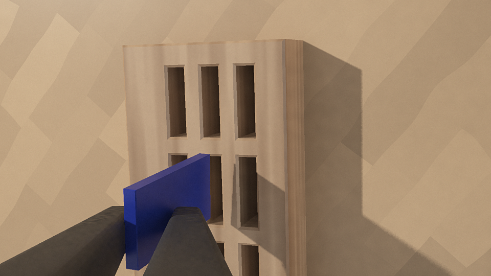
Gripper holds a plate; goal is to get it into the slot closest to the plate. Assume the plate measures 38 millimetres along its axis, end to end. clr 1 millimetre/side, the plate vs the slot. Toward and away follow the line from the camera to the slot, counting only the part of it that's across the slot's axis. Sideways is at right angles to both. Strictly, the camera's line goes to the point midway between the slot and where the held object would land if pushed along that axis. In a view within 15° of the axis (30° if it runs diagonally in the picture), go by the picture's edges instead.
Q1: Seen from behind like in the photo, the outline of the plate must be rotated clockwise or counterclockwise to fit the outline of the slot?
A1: counterclockwise
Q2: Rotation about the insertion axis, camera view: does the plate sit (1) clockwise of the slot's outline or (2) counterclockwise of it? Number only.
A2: 1
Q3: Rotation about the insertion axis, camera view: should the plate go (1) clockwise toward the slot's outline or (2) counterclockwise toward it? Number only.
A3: 2
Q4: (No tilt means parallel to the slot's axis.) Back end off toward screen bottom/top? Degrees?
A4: Toward screen bottom, 2°
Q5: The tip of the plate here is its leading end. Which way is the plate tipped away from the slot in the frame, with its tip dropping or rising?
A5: rising
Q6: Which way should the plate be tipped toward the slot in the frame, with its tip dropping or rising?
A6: dropping
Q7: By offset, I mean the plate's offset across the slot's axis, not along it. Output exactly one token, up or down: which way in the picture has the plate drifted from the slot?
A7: up
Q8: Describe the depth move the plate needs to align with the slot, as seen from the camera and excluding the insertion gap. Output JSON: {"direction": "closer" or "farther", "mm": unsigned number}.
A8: {"direction": "farther", "mm": 2.1}
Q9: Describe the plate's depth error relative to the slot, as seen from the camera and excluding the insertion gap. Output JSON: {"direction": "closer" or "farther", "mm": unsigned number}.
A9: {"direction": "closer", "mm": 2.1}
